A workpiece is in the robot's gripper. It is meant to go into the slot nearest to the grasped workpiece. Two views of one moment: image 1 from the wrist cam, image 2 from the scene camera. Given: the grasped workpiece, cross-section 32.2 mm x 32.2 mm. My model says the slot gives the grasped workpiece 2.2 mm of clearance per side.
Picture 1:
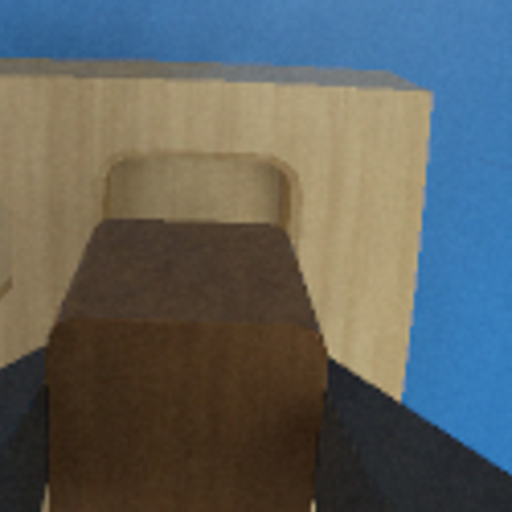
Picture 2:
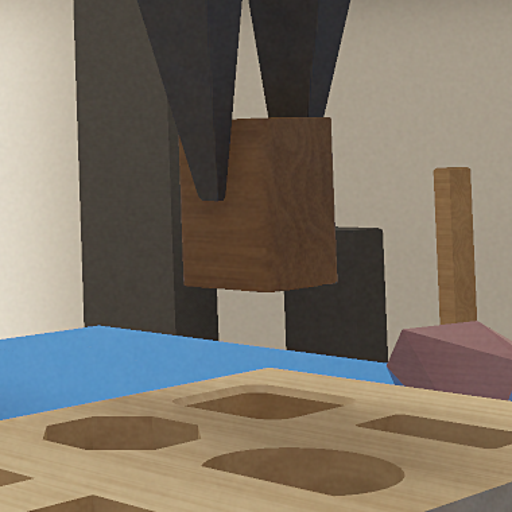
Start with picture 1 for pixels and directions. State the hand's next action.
It's lined up and straight, so guide it straight in.
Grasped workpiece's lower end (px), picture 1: (188,317)
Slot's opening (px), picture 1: (195,254)
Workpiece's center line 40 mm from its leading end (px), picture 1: (183,427)
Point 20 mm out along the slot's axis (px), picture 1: (194,286)
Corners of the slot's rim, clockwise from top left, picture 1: (102,158), (294,165), (282,346), (101,339)
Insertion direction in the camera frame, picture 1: [0.07, -0.29, 0.96]
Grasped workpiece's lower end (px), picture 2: (259,284)
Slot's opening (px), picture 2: (263,400)
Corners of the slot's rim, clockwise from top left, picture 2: (170,401), (254,384), (358,400), (273,420)
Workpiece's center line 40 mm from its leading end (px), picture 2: (254,141)
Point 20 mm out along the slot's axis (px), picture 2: (260,329)
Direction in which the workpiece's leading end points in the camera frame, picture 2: [0.03, 1.00, -0.03]
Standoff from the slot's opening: 32.8 mm
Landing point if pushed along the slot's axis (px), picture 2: (264,401)
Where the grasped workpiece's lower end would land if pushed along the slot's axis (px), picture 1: (190,260)
